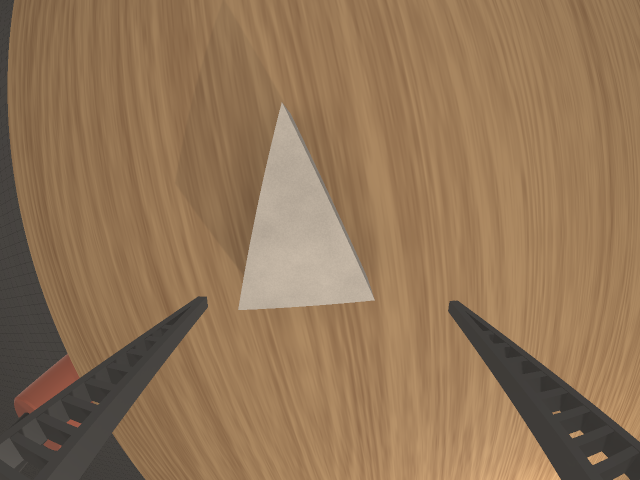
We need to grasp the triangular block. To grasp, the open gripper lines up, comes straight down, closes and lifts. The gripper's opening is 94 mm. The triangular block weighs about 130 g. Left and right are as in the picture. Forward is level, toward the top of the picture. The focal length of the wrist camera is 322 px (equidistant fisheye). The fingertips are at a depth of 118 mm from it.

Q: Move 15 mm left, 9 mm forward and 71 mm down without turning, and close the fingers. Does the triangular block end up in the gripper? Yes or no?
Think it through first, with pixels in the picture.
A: Open fingertips: (225, 239) and (384, 241)
Their height above the table: 14 mm
Way in: clear.
The fingers overlap it by 23 mm from their tips.
Width at the pads: 54 mm
Once gripped, the pads press on it about 20° from head-on.
Weight: about 130 g
Center of mass: (300, 235), 5 mm horizontally from the middle of where it's gripped
The pads can hold that.
Answer: Yes

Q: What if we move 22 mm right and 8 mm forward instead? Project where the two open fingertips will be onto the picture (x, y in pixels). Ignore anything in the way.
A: (259, 285) and (499, 285)

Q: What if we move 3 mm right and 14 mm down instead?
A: (224, 289) and (444, 292)

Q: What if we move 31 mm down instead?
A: (230, 276) and (427, 279)

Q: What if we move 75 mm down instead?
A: (251, 252) and (406, 254)

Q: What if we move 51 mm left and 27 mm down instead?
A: (137, 274) and (319, 282)

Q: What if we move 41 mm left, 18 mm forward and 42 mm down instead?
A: (162, 233) and (341, 235)

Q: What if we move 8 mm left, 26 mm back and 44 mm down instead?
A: (226, 312) and (400, 316)

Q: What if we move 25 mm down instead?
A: (226, 280) and (430, 283)
